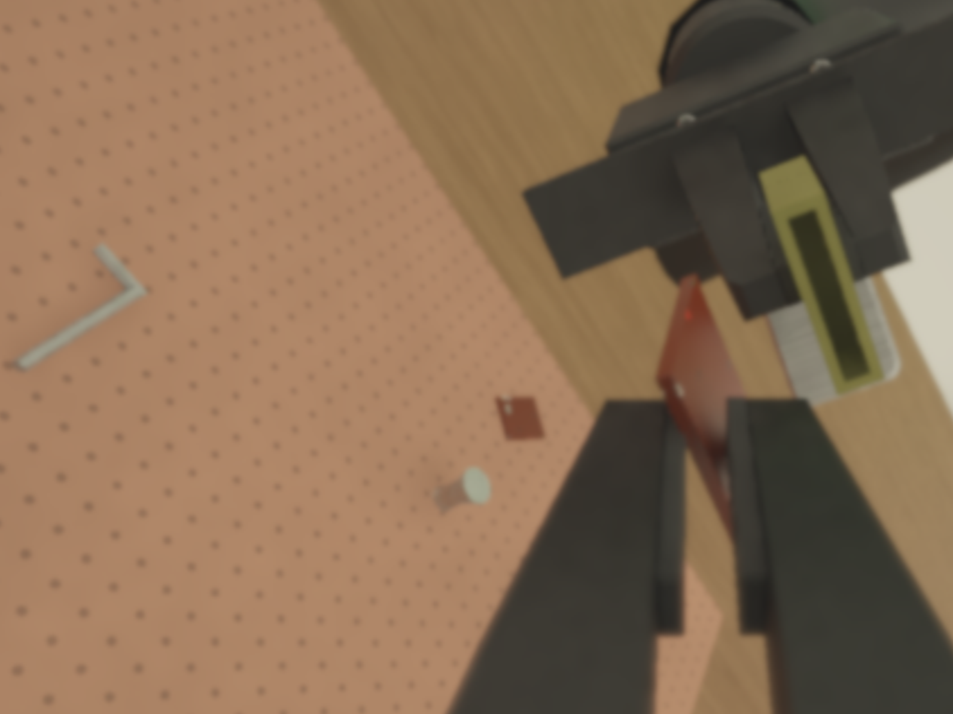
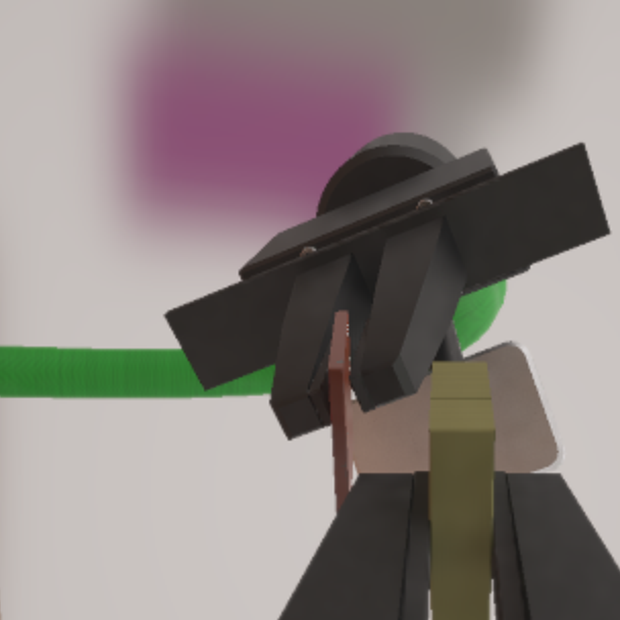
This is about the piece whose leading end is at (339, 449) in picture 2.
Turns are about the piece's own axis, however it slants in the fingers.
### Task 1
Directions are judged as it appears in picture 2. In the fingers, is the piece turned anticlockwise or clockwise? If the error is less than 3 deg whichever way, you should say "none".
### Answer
Clockwise

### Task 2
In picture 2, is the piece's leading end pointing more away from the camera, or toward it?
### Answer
Toward
